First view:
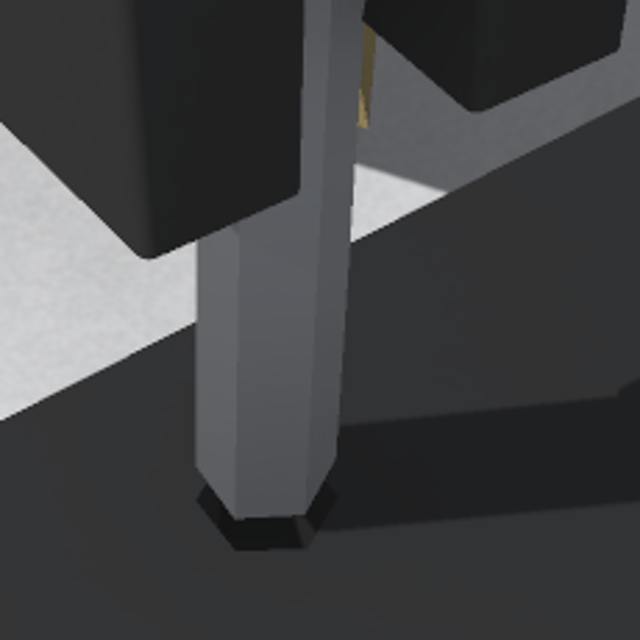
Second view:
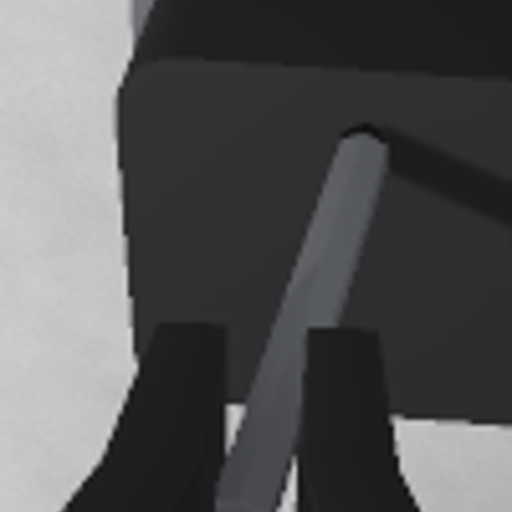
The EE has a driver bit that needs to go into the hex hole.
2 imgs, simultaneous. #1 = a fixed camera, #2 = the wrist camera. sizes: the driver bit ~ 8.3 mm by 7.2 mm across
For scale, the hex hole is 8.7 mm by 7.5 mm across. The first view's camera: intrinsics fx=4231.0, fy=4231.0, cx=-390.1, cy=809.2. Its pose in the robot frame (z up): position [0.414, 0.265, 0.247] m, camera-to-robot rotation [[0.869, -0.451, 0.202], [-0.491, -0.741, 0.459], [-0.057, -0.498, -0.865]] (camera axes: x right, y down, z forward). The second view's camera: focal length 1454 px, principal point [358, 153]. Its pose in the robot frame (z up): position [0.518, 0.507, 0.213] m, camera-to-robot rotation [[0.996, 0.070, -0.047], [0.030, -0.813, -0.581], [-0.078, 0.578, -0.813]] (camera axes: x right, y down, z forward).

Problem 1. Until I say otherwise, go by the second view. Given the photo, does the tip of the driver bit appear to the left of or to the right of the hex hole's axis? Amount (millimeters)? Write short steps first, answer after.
Leading end at [364, 151], hex hole at [365, 145]
Gap along the axis ≈ 2.7 mm
Pushed straight in, it lands at [366, 141]
Its miss has a component of 0.2 px to the right
Scale that way ≈ 6.51 px/mm
Offset = 0.2 / 6.51 = 0.0 mm
Answer: 0.0 mm
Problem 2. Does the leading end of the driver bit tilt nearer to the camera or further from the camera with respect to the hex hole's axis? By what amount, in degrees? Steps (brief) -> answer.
Leading end at [364, 151]
50 mm back along its center line: [280, 403]
If it were straight, that would be at [334, 384]
The difference has a component of 29.8 px further from the camera
At about 5.7 px/mm, that's 29.8 / 5.7 = 5.2 mm
Its rear end leans asin(5.2 / 50) = 6° that way, so its leading end points nearer to the camera
Answer: Nearer, 6 deg
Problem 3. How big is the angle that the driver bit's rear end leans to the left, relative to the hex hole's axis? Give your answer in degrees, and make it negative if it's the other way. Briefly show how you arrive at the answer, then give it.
Leading end at [364, 151]
50 mm back along its center line: [280, 403]
If it were straight, that would be at [334, 384]
The difference has a component of 52.0 px to the left
At about 7.98 px/mm, that's 52.0 / 7.98 = 6.5 mm
Its rear end leans asin(6.5 / 50) = 7° that way, so its leading end points to the right
Answer: 7
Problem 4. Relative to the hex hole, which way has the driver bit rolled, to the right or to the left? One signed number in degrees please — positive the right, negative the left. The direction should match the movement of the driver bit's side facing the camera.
0
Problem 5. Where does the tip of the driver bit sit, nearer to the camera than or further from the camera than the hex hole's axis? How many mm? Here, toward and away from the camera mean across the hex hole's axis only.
Nearer, 0.6 mm
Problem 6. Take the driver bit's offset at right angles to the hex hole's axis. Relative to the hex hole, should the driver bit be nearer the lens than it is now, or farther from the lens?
Farther
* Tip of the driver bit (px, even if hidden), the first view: [265, 466]
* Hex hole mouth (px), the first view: [267, 498]
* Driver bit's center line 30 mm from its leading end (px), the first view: [273, 224]
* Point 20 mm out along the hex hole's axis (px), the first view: [294, 301]
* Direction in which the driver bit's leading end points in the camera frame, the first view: [0.13, 0.36, 0.92]
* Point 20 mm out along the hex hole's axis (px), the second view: [355, 225]
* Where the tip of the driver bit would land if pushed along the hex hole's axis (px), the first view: [262, 491]
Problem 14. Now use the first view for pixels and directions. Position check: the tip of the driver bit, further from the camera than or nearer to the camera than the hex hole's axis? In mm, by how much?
Further, 0.5 mm
